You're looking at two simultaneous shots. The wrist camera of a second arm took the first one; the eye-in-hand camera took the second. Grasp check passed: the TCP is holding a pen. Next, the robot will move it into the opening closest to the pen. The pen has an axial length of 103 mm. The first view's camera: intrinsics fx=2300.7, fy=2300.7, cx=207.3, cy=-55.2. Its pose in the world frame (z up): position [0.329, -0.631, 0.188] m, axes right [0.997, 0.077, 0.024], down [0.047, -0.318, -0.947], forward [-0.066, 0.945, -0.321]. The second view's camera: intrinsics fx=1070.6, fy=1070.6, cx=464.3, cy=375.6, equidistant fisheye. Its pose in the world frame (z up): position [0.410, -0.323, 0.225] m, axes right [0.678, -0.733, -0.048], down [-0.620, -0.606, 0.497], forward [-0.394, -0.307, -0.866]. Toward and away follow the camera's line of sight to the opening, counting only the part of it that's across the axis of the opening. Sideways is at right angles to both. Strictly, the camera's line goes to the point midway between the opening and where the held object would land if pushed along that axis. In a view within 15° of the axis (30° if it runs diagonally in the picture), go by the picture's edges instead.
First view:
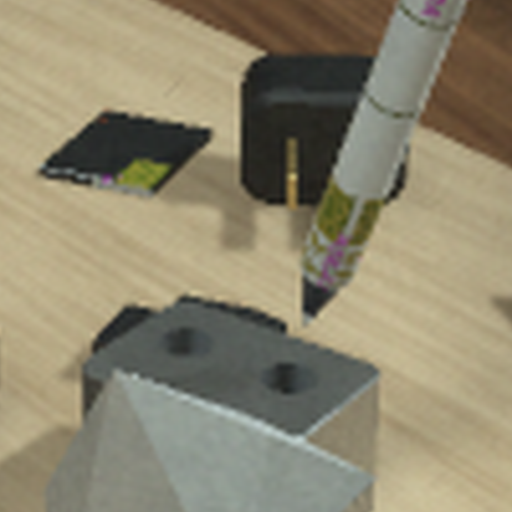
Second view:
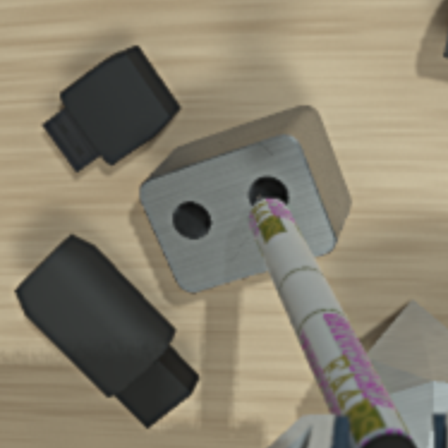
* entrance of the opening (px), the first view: x=288, y=378
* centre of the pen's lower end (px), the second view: x=259, y=197
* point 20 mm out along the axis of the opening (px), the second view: x=246, y=233
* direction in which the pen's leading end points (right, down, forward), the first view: [-0.24, 0.78, 0.58]
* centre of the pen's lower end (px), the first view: x=304, y=324
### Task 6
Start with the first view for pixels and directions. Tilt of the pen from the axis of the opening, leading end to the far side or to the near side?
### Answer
far side
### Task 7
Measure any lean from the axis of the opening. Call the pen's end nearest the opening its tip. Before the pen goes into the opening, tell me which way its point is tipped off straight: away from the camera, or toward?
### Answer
Away
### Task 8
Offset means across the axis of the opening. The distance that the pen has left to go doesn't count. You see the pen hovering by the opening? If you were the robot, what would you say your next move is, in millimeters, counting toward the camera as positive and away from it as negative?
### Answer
+1.7 mm
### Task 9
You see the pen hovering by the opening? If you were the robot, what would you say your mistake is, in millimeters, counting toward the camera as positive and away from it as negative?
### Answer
-1.7 mm
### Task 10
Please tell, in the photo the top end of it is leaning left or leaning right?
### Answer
right
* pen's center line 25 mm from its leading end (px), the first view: x=353, y=200
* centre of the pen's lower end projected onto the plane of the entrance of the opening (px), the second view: x=267, y=184
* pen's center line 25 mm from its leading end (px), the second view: x=281, y=245
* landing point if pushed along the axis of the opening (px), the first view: x=302, y=373
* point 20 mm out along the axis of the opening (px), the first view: x=293, y=253
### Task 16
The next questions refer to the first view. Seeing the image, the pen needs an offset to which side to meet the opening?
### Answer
The left
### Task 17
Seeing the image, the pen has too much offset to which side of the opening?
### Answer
The right
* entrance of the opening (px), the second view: x=268, y=196
